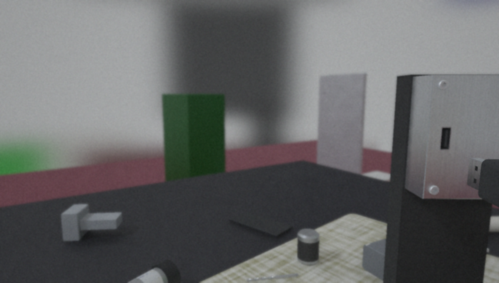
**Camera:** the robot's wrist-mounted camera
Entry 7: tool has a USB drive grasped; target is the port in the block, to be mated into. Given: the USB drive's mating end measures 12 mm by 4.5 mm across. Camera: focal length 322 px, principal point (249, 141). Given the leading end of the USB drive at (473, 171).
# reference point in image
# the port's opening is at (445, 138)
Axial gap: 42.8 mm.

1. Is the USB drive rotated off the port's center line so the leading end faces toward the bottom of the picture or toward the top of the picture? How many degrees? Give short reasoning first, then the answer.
Leading end at (473, 171)
10 mm back along its center line: (488, 177)
If it were straight, that would be at (490, 177)
The difference has a component of 0.8 px toward the bottom of the picture
At about 2.53 px/mm, that's 0.8 / 2.53 = 0.3 mm
Its back end leans asin(0.3 / 10) = 2° that way, so its leading end points toward the top of the picture
Answer: up, 2°
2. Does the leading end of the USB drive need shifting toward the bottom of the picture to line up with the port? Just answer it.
no
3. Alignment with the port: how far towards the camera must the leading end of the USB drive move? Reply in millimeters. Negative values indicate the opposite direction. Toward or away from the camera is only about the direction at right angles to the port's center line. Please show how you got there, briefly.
Leading end at (473, 171), port at (445, 138)
Gap along the axis ≈ 42.8 mm
Pushed straight in, it lands at (420, 153)
Its miss has a component of 18.0 px nearer to the camera
Scale that way ≈ 1.75 px/mm
Offset = 18.0 / 1.75 = 10.3 mm
Answer: -10.3
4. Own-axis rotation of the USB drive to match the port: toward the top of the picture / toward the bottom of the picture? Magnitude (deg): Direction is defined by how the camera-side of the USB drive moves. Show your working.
Across its leading end, its midline runs from (472, 185) to (474, 157)
Matched to the port, that would run from (472, 185) to (474, 157)
So it's rolled about 0°
Answer: 0°
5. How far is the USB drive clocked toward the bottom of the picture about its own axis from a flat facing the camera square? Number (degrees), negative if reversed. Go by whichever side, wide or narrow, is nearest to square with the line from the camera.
22
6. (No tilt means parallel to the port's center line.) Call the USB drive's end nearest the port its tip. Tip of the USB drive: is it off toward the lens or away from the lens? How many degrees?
Away from the lens, 5°
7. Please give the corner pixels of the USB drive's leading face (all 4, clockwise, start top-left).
(469, 157), (480, 157), (477, 185), (466, 184)
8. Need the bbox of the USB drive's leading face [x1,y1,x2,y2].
[466, 157, 480, 185]
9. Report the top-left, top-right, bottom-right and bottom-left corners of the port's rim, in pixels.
(442, 127), (450, 127), (448, 149), (440, 149)
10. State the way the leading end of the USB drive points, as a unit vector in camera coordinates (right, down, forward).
[0.10, -0.15, 0.98]
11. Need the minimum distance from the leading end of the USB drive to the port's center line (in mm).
15.4 mm
